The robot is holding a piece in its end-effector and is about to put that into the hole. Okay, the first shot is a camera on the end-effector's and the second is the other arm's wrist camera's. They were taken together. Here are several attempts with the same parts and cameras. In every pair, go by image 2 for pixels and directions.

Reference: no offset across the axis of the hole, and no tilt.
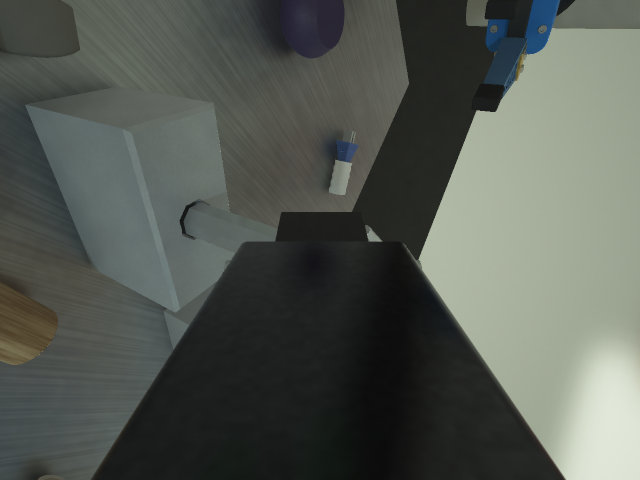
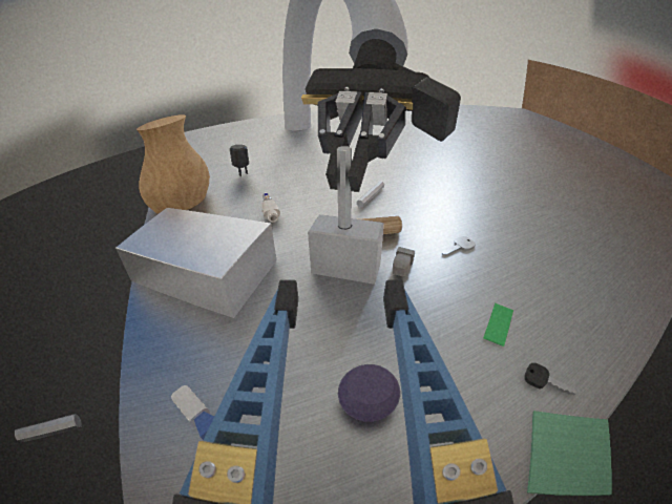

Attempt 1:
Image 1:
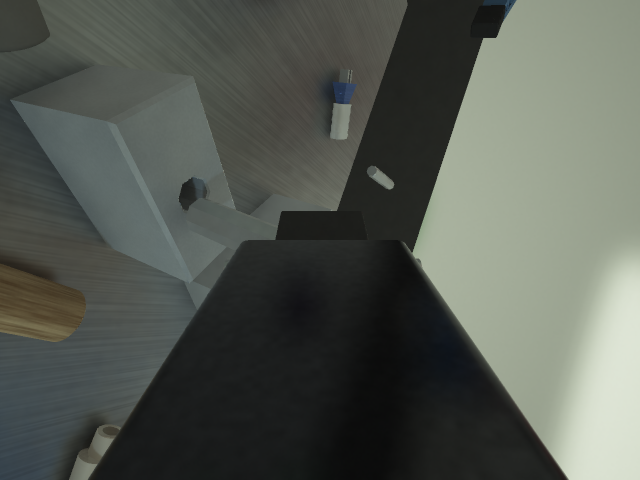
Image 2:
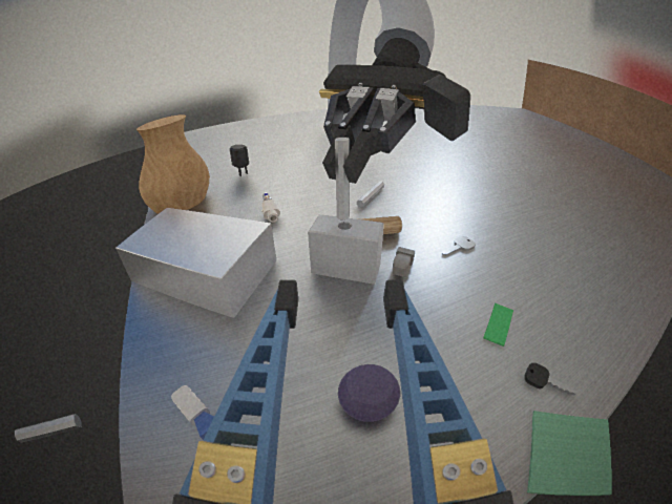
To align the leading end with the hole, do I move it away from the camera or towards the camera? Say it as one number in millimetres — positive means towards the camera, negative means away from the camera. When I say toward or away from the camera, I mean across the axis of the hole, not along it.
5
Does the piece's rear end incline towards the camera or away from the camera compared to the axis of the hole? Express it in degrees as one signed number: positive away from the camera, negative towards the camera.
3.3
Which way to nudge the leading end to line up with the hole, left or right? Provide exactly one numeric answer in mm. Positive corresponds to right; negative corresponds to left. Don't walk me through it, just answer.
1
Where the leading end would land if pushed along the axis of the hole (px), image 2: (343, 222)
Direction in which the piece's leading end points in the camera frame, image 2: [0.02, 0.84, 0.54]
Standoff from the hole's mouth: 5 mm
